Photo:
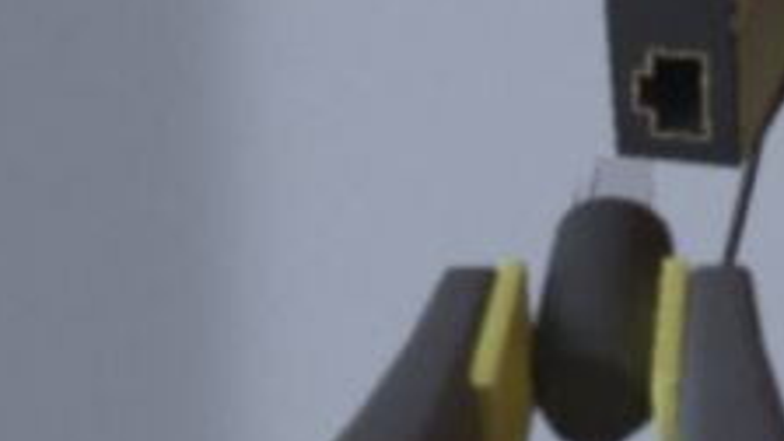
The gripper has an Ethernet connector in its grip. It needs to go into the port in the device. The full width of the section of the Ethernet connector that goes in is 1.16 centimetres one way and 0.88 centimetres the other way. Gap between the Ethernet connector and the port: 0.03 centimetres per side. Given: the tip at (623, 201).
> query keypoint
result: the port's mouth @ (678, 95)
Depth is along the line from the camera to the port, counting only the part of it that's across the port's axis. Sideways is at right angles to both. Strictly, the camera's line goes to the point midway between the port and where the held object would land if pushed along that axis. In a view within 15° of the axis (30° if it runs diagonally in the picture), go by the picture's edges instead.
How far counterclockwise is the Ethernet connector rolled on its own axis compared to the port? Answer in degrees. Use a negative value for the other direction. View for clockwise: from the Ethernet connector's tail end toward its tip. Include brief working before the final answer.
Across its tip, its midline runs from (586, 198) to (660, 204)
Matched to the port, that would run from (586, 201) to (660, 200)
So it's rolled about 6° clockwise
Answer: -6
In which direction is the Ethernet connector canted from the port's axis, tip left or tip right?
left
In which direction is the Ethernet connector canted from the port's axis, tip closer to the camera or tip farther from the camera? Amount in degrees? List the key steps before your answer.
Tip at (623, 201)
30 mm back along its center line: (601, 338)
If it were straight, that would be at (538, 360)
The difference has a component of 42.5 px closer to the camera
At about 7.03 px/mm, that's 42.5 / 7.03 = 6.0 mm
Its tail end leans asin(6.0 / 30) = 12° that way, so its tip points farther from the camera
Answer: farther, 12°
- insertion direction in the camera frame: [0.22, -0.56, 0.80]
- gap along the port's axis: 25.7 mm
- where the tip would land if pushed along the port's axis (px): (680, 95)
